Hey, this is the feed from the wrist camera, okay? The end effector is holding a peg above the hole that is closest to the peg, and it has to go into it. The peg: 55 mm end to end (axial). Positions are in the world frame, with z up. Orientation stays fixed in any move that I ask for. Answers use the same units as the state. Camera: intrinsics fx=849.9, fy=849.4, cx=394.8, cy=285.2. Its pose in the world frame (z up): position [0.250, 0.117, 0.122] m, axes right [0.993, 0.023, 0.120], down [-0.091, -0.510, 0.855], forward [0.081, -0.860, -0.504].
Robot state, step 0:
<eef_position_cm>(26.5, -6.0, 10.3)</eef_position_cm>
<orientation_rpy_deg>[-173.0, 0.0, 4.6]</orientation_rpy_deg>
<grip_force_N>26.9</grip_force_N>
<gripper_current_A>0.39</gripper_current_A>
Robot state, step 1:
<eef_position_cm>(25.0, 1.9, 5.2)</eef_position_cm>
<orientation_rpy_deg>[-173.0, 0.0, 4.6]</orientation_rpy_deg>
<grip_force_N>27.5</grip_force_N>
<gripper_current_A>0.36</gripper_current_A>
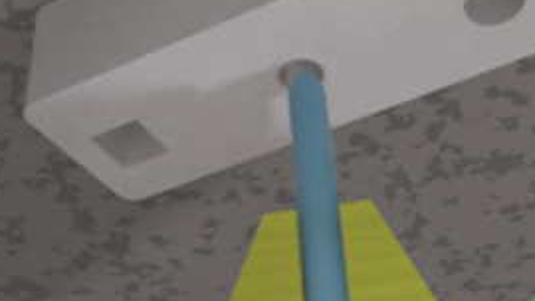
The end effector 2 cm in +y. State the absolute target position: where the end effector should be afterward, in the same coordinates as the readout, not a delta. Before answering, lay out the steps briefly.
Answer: Now at (25.0, 1.9, 5.2)
Move by (0.0, 2.0, 0.0)
x: 25.0 + 0.0 = 25.0
y: 1.9 + 2.0 = 3.9
z: 5.2 + 0.0 = 5.2
So: (25.0, 3.9, 5.2)
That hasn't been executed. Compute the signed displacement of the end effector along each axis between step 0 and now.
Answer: (-1.5, 7.9, -5.1)
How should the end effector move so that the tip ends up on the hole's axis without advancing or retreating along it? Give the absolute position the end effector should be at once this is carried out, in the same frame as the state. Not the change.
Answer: (24.9, 1.7, 5.2)
